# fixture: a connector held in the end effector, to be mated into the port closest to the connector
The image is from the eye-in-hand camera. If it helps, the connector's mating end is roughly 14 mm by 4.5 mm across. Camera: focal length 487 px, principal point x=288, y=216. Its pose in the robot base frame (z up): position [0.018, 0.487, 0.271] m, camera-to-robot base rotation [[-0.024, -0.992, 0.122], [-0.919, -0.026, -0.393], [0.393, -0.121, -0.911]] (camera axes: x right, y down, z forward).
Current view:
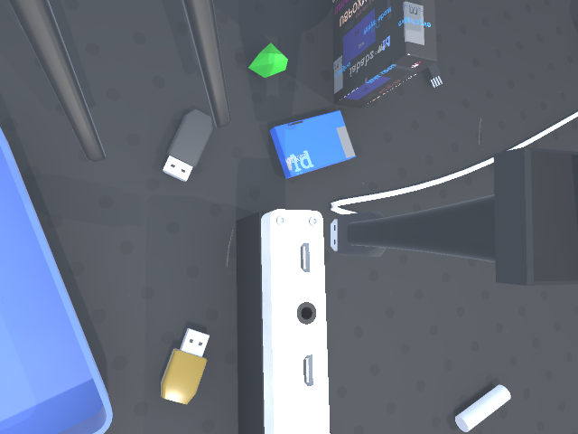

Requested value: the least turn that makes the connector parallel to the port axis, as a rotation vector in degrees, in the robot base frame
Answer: [3, 4, 0]

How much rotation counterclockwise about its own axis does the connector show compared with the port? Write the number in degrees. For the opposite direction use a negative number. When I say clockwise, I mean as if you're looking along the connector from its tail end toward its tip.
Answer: 0

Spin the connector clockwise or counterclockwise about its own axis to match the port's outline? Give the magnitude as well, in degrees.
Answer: 0 deg

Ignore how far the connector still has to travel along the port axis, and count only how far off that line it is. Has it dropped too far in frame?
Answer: No

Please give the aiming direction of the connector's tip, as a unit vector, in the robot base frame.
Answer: [0.08, -0.05, -1.00]

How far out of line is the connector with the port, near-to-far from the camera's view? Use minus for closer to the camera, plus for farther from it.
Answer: +4 mm

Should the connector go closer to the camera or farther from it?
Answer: Closer

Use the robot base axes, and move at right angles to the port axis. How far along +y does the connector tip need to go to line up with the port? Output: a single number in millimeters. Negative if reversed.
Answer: 3

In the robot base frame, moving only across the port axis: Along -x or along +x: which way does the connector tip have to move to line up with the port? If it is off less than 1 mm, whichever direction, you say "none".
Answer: -x

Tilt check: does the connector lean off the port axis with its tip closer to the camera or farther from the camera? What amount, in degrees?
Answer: farther, 4 deg

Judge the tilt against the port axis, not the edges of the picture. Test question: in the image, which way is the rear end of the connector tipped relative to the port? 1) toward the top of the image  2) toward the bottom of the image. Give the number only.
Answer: 2

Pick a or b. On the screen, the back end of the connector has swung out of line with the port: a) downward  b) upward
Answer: a
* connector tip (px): x=335, y=235
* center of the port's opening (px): x=305, y=257
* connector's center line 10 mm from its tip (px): x=345, y=234
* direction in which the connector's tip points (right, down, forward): [-0.35, 0.05, 0.94]
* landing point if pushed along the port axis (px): x=309, y=239
